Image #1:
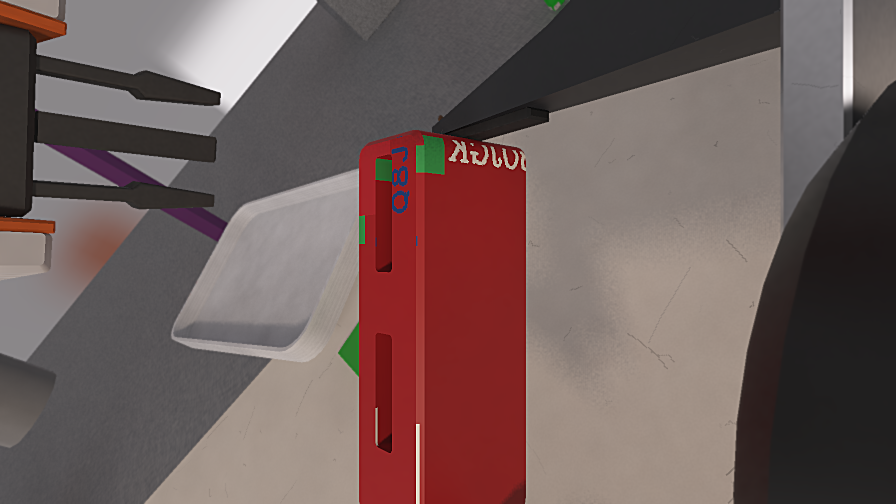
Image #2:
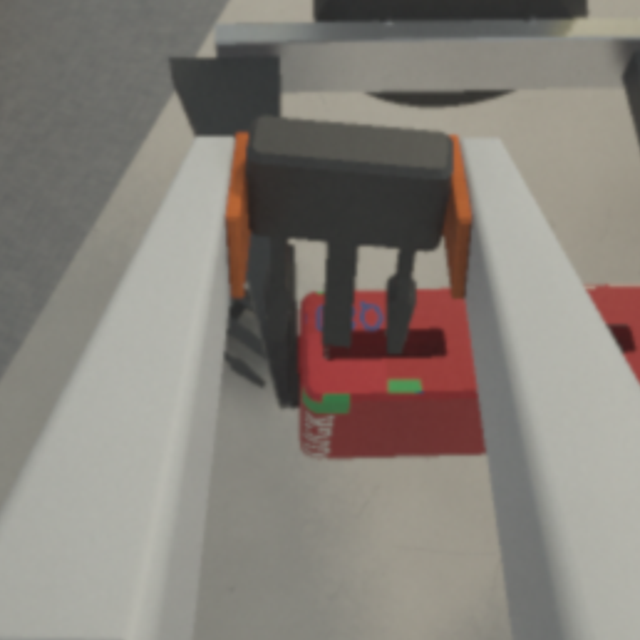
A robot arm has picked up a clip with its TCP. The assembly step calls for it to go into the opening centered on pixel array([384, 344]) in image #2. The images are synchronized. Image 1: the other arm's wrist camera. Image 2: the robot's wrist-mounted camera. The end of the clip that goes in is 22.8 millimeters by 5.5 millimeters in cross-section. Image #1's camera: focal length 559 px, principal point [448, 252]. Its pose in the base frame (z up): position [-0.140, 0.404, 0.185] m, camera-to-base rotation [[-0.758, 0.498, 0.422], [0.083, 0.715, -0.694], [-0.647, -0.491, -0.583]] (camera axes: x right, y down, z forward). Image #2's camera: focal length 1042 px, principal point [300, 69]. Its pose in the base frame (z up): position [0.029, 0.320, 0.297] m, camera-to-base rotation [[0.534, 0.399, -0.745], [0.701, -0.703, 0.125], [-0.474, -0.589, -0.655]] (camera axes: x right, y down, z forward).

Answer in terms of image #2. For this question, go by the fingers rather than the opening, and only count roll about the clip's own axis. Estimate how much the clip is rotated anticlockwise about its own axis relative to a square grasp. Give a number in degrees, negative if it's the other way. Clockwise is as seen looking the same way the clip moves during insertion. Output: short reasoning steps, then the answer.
Across its tip, its midline runs from [272, 325] to [402, 338]
Square in the fingers, that would run from [271, 330] to [402, 334]
So it's rolled about 5° clockwise
Answer: -5
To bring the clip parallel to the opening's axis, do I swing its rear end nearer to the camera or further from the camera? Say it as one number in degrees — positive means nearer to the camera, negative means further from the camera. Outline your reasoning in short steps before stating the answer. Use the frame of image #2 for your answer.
If it were straight, the clip would be seen about 27° from end-on
It's seen about 33° from end-on
Its rear end leans 33 - 27 = 6° further from the camera, so its tip points nearer to the camera
Answer: +6
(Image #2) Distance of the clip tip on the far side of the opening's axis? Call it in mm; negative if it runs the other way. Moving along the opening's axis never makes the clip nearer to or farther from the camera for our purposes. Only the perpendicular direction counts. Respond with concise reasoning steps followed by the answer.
Image #2: tip at [336, 332], opening at [384, 344]
Image #1: tip at [211, 150], opening at [383, 213]
Let g be the gap along the axis, d the offset away from image #2's camera, and s the offset to the right in image #2
s ≈ -8.3 mm
In image #2 it looks 0.3 mm out along the axis: 0.45 g + 0.89 d + 0.04 s = 0.3
In image #1 it looks 31.8 mm out along the axis: 0.84 g - 0.54 d + 0.07 s = 31.8
Solving: g = 29.4 mm, d = -14.2 mm
Answer: -14.2
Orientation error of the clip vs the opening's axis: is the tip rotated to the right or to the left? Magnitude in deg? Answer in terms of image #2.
1 degree right
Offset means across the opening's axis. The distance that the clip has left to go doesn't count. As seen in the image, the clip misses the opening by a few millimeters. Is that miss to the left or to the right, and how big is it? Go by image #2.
To the left, 8.3 mm
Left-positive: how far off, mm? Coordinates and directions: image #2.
8.3 mm
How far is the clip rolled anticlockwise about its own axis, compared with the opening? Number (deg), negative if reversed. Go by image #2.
-8
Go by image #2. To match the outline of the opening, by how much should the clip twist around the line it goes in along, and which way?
Anticlockwise, 8°.
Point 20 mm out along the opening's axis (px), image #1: [288, 208]
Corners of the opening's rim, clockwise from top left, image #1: [375, 157], [392, 153], [392, 272], [375, 271]
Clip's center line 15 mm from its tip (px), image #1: [119, 138]
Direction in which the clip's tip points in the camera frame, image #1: [0.70, 0.00, 0.72]
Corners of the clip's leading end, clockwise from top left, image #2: [274, 310], [402, 323], [401, 354], [270, 340]
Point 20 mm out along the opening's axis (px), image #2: [393, 290]
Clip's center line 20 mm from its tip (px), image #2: [342, 254]
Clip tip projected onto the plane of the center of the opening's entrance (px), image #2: [329, 409]
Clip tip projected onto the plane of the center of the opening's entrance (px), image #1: [352, 165]
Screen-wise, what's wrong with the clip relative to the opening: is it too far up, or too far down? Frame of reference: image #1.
It's too far up on the screen.
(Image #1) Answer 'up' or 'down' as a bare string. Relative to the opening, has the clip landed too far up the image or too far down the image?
up
